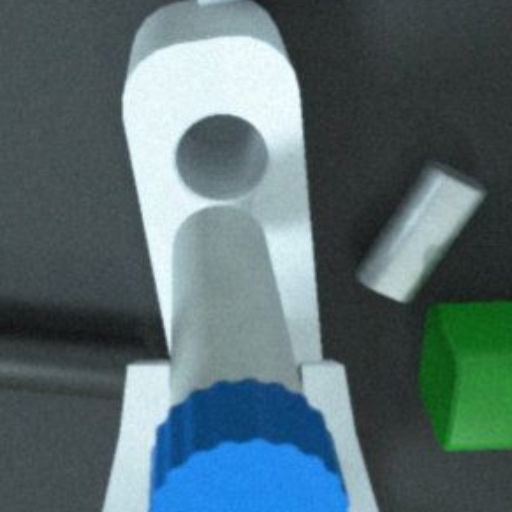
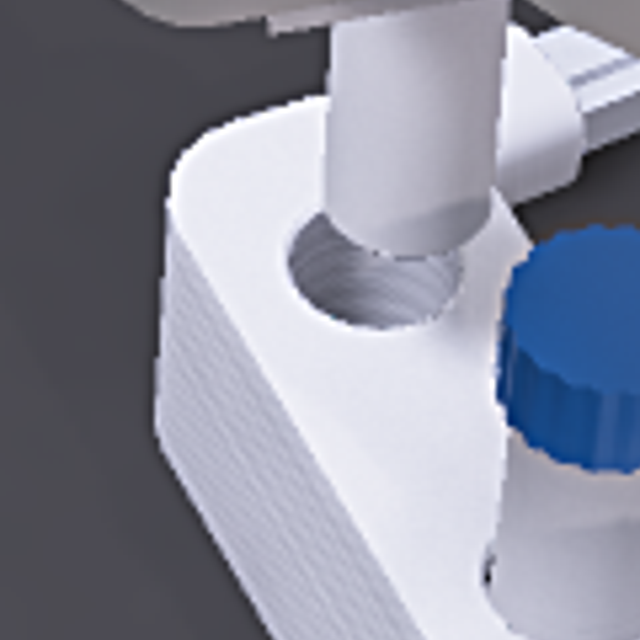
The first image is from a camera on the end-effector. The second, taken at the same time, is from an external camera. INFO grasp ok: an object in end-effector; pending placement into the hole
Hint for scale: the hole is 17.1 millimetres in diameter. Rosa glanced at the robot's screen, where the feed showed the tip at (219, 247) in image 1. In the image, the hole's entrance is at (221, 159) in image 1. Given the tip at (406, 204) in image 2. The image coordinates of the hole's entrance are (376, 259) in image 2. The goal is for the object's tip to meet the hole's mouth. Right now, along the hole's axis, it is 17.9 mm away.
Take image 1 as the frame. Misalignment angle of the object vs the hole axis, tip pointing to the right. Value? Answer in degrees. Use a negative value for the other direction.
-1
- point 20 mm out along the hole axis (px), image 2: (389, 121)
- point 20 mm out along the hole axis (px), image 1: (226, 205)
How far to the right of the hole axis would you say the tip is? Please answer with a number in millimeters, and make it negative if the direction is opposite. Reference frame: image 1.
-2
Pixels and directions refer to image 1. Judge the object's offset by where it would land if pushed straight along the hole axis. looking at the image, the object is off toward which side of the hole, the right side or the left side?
the left side
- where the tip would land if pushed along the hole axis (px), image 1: (215, 203)
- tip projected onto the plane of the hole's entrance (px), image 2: (393, 327)
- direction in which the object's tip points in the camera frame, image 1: [-0.01, -0.46, 0.89]
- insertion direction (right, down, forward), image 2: [-0.01, 0.69, 0.73]
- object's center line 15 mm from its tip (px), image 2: (415, 89)
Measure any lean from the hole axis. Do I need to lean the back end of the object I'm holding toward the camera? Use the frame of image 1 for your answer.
No.
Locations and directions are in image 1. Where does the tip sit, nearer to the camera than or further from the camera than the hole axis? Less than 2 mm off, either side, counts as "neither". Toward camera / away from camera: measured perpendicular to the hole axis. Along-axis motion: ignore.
further
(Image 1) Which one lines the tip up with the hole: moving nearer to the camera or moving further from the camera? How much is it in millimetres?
nearer, 9 mm
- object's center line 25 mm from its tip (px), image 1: (226, 315)
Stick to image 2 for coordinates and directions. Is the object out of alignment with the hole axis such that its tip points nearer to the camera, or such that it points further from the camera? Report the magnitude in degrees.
nearer, 4°
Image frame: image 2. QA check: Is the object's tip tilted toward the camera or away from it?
The tip is tilted 4° toward the camera.
